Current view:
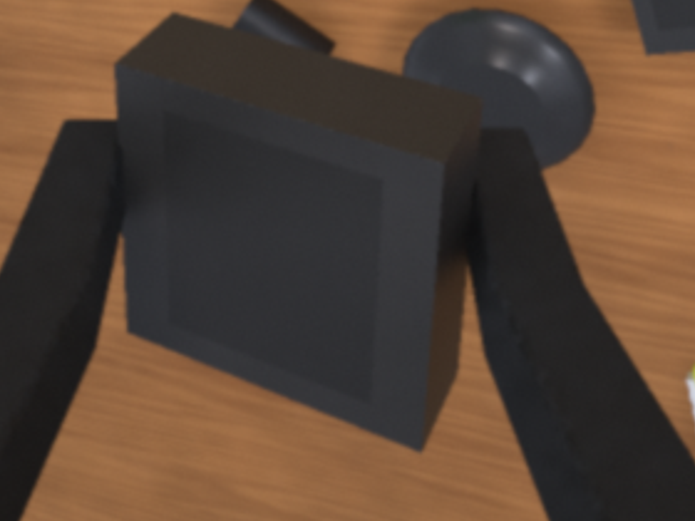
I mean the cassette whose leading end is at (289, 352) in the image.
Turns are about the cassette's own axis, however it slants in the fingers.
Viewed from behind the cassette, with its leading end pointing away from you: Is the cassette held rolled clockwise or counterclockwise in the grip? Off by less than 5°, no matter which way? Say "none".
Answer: clockwise
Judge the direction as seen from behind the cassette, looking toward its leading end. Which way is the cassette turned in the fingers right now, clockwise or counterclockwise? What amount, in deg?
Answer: clockwise, 25°
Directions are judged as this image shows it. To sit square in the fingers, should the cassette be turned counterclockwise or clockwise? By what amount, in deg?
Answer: counterclockwise, 25°
